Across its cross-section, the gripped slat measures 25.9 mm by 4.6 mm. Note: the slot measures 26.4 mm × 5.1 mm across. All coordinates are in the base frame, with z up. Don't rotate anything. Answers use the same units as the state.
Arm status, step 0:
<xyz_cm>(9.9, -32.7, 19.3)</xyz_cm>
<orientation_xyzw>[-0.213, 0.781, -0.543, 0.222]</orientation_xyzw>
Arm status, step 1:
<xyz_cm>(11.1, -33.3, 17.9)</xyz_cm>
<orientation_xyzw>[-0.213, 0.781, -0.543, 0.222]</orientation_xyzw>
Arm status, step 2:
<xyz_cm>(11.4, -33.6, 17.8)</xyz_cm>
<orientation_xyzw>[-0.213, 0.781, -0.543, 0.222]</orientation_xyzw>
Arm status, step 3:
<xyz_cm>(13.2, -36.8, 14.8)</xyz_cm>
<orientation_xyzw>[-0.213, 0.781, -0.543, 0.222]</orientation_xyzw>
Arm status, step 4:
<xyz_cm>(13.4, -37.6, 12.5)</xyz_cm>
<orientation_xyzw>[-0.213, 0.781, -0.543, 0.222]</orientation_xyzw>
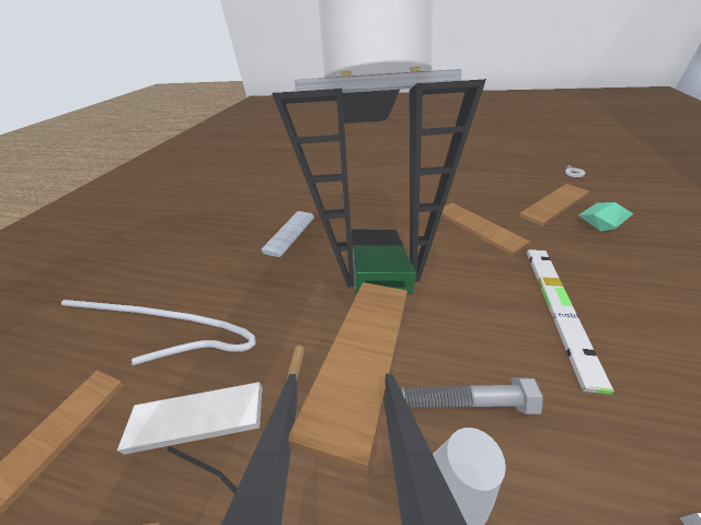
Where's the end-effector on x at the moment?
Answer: 13.4
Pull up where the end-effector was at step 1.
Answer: (11.1, -33.3, 17.9)
